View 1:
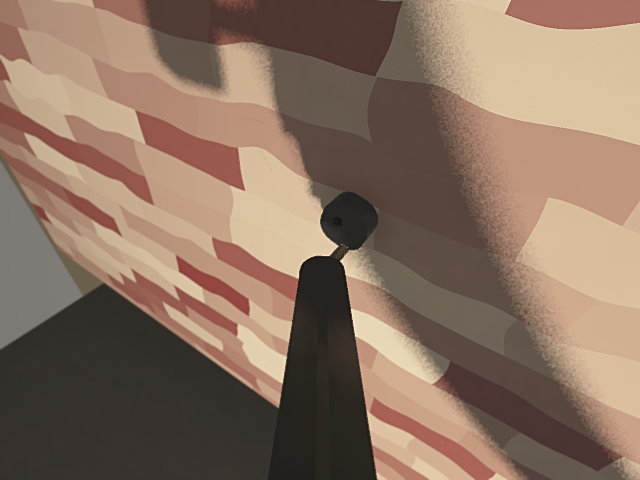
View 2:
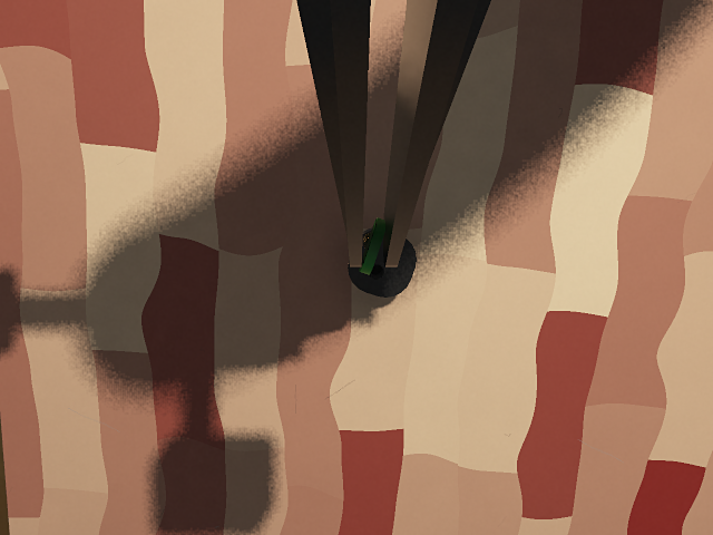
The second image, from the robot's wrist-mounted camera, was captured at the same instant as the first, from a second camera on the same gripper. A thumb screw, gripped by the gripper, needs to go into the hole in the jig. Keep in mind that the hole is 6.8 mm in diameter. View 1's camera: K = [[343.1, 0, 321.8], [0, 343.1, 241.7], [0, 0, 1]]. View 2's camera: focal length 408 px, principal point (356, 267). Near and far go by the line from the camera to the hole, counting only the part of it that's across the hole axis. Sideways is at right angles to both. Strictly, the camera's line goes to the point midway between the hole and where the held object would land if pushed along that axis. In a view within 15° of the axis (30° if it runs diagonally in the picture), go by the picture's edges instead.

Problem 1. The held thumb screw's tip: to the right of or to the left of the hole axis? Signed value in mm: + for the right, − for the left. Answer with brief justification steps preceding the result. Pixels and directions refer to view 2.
Tip at (370, 239), hole at (376, 271)
Gap along the axis ≈ 22.6 mm
Pushed straight in, it lands at (368, 235)
Its miss has a component of 7.8 px to the left
Scale that way ≈ 2.19 px/mm
Offset = 7.8 / 2.19 = 3.6 mm
So: -3.6

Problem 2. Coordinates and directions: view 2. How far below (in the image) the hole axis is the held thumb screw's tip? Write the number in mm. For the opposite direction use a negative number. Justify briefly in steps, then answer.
Tip at (370, 239), hole at (376, 271)
Gap along the axis ≈ 22.6 mm
Pushed straight in, it lands at (368, 235)
Its miss has a component of 36.7 px toward the top of the picture
Scale that way ≈ 2.17 px/mm
Offset = 36.7 / 2.17 = 16.9 mm
So: -16.9
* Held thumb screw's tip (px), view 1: (343, 248)
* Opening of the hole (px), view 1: (337, 221)
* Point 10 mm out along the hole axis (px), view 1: (328, 230)
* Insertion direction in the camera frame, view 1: [0.53, -0.53, 0.66]
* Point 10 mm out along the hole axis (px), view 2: (377, 275)
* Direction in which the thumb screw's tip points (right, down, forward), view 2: [0.00, -0.16, 0.99]
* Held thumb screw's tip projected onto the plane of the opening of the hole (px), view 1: (363, 226)

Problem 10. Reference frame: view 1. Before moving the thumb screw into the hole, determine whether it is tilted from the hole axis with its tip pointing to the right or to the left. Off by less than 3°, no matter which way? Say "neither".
neither

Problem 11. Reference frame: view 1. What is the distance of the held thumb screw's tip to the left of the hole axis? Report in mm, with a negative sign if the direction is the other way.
-12.7

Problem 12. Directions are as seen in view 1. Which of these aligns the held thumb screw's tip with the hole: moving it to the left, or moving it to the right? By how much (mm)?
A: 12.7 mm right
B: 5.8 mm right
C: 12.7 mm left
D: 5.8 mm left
C
